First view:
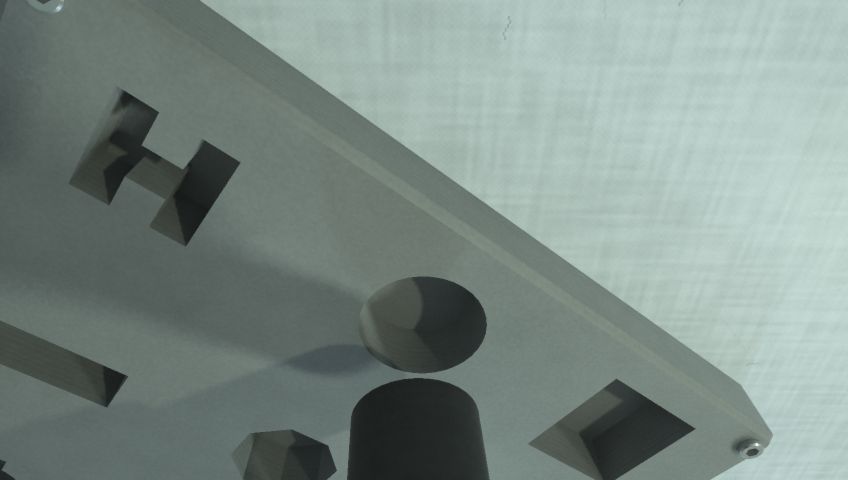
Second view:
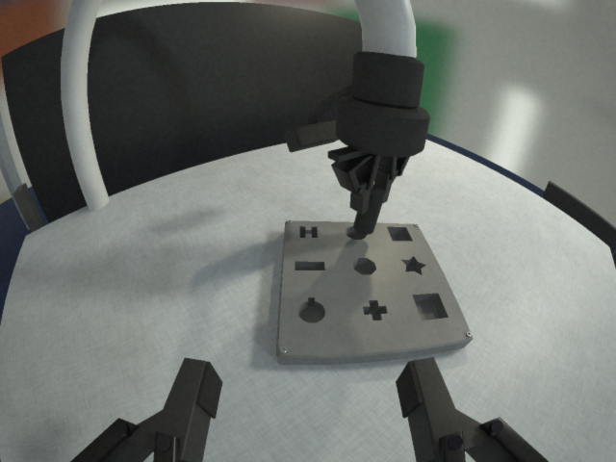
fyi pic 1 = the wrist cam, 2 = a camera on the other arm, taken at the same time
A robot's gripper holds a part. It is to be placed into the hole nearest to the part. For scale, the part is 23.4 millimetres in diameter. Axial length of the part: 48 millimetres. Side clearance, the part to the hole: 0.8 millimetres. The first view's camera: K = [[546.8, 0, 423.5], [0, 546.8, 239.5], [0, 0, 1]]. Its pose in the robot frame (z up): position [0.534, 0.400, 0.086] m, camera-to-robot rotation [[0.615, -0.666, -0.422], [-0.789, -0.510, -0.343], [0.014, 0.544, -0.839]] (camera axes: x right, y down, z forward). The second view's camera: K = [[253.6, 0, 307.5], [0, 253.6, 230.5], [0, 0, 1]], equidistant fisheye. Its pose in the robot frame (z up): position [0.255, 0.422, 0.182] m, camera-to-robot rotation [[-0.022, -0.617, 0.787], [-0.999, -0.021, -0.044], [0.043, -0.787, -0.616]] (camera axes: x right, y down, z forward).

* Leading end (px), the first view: [415, 420]
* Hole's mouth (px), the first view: [422, 328]
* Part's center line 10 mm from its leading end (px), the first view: [417, 471]
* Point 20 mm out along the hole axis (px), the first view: [424, 411]
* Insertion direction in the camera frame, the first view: [-0.01, -0.54, 0.84]
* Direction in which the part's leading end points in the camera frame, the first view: [-0.05, -0.58, 0.81]
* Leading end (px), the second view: [363, 227]
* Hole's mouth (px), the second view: [356, 232]
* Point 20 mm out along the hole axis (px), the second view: [358, 218]
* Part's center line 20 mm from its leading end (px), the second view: [368, 212]
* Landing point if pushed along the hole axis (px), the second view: [361, 237]
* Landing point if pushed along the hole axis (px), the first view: [415, 364]

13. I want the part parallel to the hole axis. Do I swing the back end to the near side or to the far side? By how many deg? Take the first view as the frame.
2° to the near side

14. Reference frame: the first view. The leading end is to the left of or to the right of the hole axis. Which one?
Left

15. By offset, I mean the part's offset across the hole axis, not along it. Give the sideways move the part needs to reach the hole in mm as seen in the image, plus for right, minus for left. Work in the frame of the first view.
+2 mm

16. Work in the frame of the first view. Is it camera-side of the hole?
No.

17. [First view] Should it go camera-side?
Yes.

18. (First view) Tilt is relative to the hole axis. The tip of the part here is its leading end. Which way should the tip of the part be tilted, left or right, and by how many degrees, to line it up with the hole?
Right, 2 degrees

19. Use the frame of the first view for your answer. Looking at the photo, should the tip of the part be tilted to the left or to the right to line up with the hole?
To the right.
